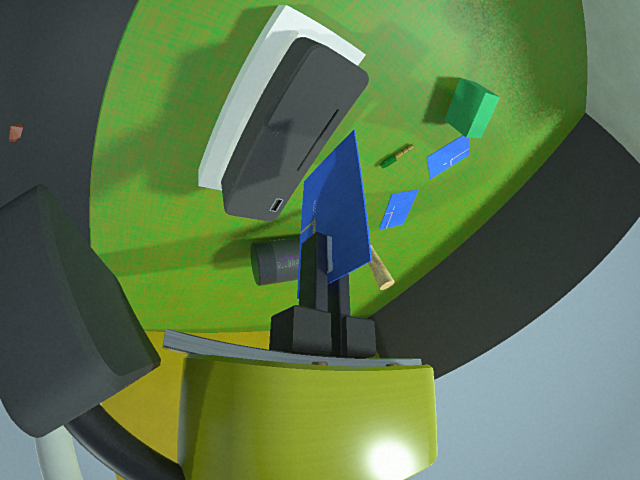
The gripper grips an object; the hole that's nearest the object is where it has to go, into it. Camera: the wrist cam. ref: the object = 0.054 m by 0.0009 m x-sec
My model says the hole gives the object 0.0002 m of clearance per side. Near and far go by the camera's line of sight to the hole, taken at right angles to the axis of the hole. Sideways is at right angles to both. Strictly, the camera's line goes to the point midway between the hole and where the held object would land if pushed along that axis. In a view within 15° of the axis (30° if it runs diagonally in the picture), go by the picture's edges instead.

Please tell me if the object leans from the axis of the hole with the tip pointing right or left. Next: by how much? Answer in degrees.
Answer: 20 degrees right
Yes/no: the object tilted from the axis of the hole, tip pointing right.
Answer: Yes
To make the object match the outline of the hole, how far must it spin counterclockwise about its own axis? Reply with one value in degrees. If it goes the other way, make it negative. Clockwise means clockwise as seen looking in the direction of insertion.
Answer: 0
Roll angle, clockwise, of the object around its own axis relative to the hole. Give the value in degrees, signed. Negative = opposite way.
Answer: 0
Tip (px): (327, 157)
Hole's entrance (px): (316, 141)
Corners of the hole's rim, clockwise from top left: (336, 110), (337, 111), (299, 170), (297, 169)
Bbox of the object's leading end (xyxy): [305, 130, 353, 180]
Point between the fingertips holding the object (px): (324, 243)
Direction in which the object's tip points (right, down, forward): [0.00, -0.84, 0.55]
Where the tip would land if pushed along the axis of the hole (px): (316, 141)
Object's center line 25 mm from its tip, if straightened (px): (342, 180)
